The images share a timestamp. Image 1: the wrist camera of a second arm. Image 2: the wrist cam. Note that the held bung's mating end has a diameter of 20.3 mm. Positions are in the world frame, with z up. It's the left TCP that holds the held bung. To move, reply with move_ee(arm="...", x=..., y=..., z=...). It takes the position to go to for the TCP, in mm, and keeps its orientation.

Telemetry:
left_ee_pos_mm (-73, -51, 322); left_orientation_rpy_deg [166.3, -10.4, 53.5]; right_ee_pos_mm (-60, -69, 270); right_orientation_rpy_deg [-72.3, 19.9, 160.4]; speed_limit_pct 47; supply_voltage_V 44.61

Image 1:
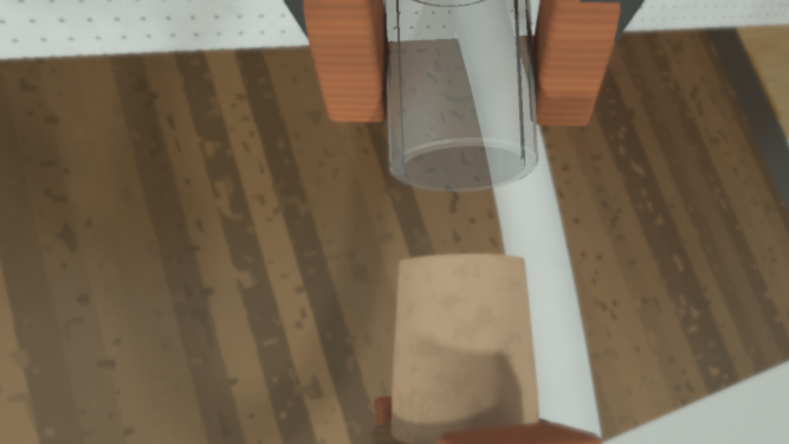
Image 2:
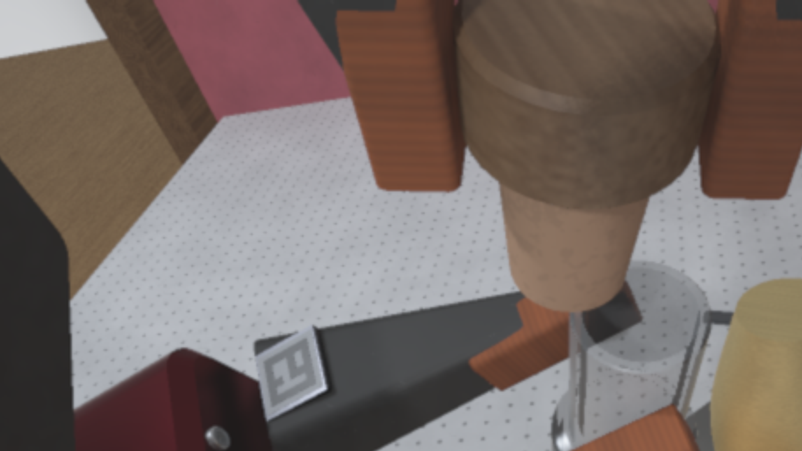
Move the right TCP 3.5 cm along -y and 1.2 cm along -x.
move_ee(arm="right", x=-72, y=-104, z=270)
